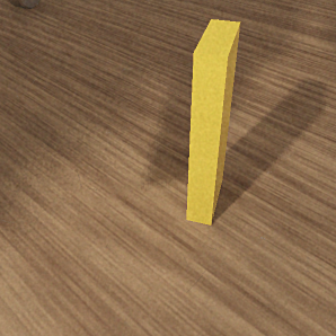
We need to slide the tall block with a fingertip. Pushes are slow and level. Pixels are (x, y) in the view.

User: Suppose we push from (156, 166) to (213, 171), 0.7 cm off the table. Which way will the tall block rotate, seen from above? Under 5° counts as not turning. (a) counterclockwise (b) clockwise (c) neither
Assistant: b

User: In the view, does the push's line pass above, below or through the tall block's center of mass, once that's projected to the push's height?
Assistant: Above it

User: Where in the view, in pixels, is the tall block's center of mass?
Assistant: (211, 129)

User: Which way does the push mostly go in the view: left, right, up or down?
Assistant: right
